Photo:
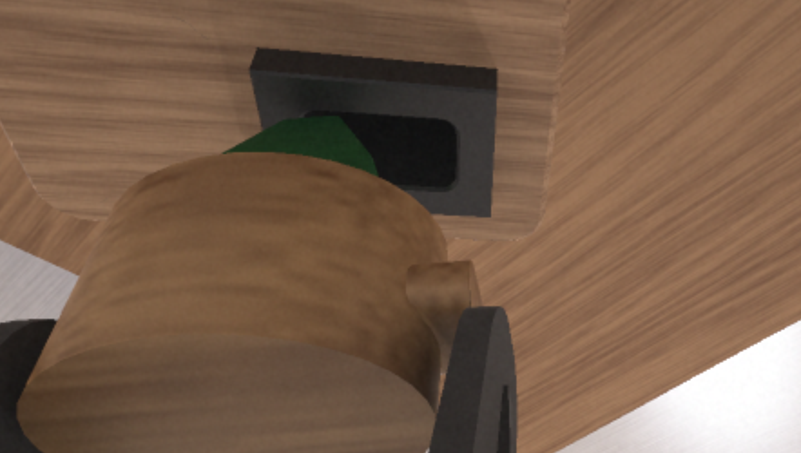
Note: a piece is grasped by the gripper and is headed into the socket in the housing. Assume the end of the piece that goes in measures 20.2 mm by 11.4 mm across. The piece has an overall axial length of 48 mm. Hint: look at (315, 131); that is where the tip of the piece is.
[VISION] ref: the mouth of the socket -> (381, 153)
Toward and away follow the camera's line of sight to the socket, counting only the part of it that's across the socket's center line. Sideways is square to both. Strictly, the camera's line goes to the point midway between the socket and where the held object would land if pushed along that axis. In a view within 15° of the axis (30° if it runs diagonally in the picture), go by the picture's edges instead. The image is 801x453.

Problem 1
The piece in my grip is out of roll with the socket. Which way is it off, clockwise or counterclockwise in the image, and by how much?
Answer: Counterclockwise, by 10°.
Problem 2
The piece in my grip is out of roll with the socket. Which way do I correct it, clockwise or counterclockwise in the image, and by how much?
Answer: Clockwise, by 10°.
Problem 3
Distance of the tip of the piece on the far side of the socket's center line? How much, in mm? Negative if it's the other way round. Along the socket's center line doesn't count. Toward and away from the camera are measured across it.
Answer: -2.7
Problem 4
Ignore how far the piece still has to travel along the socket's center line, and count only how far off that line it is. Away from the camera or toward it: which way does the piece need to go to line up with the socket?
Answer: away
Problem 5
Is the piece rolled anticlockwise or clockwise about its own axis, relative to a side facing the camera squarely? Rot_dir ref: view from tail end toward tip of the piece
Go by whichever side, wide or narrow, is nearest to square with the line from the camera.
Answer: Anticlockwise
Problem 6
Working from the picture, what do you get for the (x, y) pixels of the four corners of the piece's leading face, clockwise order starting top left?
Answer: (279, 119), (340, 115), (349, 143), (290, 147)
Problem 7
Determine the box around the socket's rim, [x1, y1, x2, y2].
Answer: [298, 110, 456, 190]
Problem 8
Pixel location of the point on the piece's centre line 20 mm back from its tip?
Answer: (289, 231)
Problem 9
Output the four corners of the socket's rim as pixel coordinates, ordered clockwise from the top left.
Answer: (298, 110), (456, 122), (455, 190), (311, 181)
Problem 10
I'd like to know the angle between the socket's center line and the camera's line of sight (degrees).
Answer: 38°
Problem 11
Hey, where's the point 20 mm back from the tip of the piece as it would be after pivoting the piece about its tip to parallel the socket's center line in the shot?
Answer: (289, 231)
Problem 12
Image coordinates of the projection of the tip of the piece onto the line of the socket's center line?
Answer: (380, 164)
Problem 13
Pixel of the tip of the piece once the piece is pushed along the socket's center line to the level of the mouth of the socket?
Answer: (318, 120)
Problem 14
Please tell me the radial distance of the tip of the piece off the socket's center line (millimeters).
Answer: 9.6 mm
